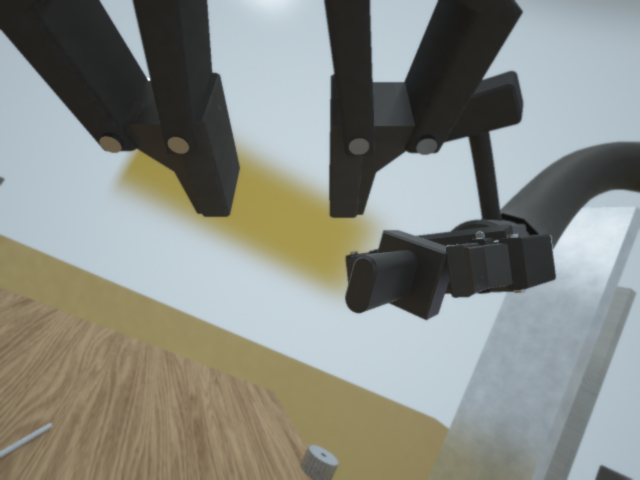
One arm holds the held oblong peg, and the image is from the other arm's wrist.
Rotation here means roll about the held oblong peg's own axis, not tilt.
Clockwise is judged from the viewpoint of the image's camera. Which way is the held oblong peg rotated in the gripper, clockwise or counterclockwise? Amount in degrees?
Clockwise, 24 deg
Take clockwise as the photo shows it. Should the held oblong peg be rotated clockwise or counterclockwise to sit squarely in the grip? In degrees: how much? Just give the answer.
Counterclockwise, 24 deg
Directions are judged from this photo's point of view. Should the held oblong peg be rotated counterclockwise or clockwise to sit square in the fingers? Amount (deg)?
Counterclockwise, 24 deg
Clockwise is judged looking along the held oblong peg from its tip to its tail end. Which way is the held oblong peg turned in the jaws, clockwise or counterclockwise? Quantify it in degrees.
Clockwise, 24 deg
